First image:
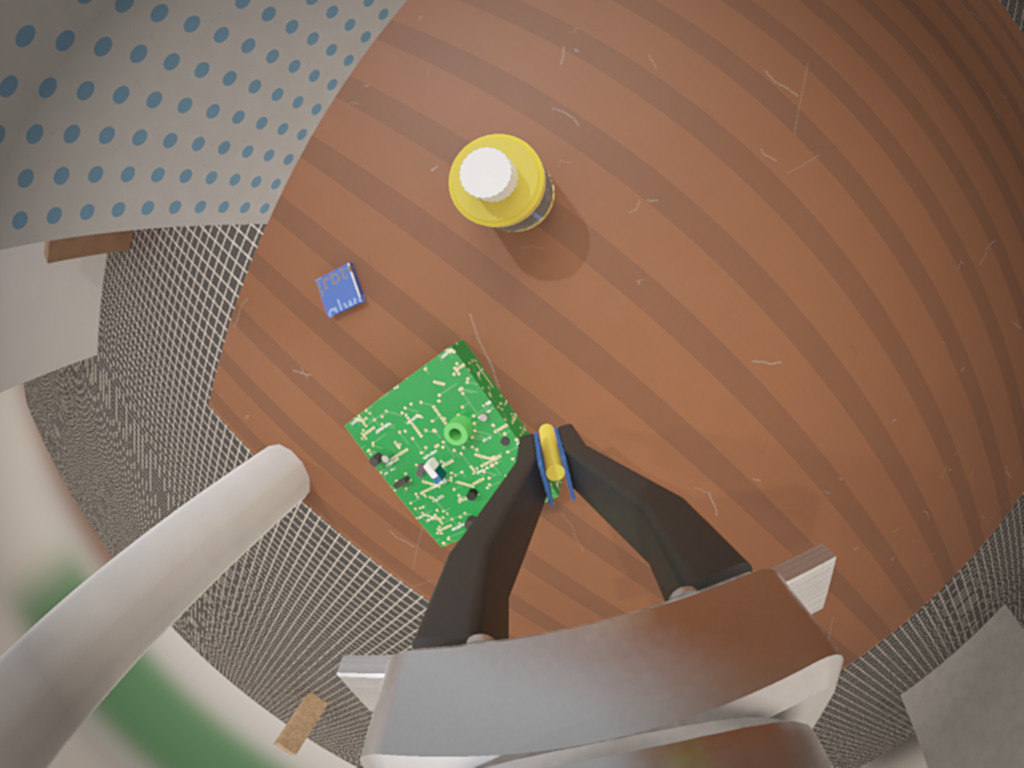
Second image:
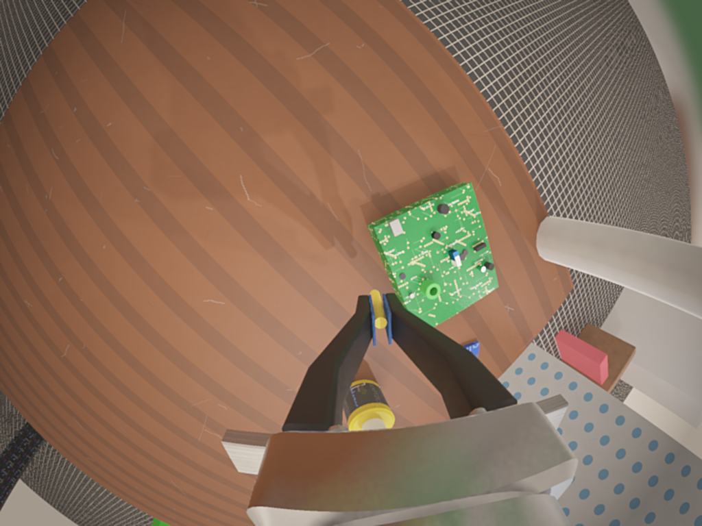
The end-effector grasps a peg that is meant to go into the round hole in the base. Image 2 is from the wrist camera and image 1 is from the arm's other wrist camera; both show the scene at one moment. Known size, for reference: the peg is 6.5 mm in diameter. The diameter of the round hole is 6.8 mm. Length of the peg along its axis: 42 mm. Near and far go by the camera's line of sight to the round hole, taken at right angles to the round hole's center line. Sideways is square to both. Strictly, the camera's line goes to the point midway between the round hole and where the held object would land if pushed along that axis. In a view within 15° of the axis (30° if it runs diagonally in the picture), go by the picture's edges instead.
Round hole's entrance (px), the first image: (455, 434)
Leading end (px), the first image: (546, 430)
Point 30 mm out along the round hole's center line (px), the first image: (431, 464)
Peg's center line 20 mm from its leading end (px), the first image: (550, 448)
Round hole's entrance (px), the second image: (433, 291)
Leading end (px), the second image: (374, 294)
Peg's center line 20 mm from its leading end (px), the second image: (377, 306)
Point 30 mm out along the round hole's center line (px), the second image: (455, 306)
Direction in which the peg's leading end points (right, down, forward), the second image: [0.00, -0.25, 0.97]
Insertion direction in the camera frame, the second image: [-0.21, -0.22, 0.95]
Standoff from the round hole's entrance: 0.8 mm
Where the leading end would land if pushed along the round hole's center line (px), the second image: (374, 294)
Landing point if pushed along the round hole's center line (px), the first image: (546, 430)
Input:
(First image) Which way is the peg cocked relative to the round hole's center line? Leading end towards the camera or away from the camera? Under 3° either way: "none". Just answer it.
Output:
Away
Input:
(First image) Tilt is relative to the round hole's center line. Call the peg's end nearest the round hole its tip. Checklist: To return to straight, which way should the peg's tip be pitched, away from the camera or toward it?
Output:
The tip should be pitched 9° toward the camera.
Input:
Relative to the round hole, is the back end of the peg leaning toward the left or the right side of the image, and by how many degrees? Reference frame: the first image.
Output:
Toward the right side, 9 degrees
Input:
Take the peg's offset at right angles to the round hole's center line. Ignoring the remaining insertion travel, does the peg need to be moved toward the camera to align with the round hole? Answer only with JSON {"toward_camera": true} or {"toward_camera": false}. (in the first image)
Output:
{"toward_camera": false}
